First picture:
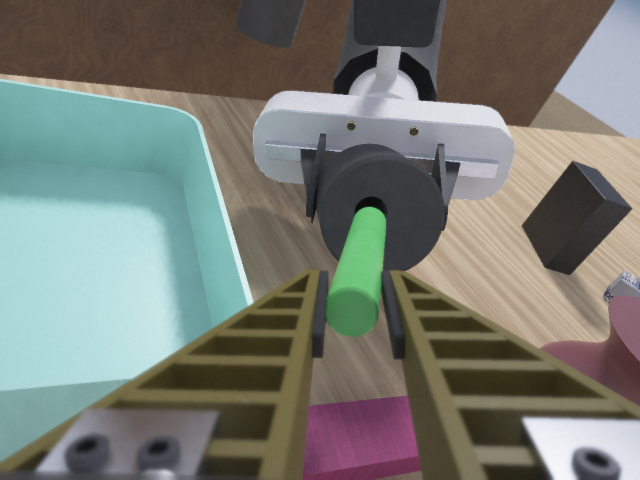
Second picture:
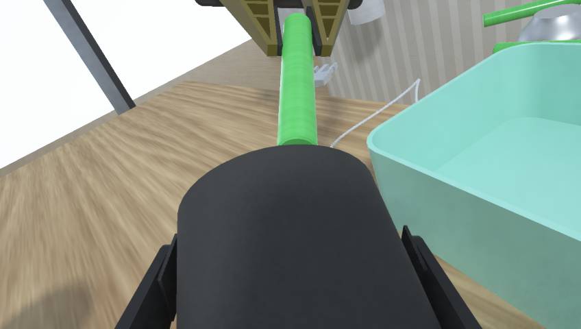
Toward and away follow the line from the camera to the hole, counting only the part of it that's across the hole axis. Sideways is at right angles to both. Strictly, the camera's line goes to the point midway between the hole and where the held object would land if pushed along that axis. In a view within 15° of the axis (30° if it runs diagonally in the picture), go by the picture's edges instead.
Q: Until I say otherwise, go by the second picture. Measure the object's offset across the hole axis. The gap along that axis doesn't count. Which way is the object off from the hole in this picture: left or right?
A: right
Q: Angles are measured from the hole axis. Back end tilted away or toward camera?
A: away
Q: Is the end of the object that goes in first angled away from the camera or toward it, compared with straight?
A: toward
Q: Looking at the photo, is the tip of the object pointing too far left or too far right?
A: It's pointing too far left.
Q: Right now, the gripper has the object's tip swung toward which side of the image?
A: Left
